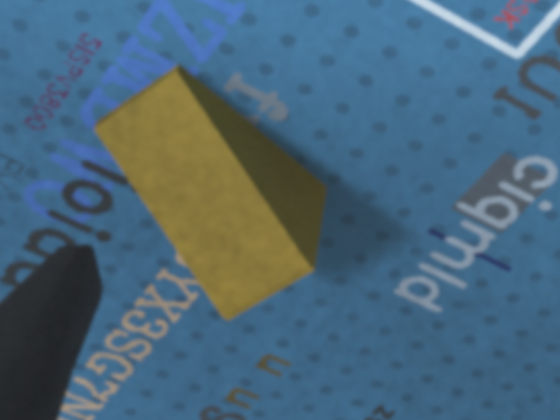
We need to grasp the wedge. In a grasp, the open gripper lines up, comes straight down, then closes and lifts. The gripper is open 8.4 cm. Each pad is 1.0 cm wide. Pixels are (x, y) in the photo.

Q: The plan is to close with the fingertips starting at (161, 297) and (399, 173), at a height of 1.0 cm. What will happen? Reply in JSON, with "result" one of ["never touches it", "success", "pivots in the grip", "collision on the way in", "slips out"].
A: {"result": "success"}
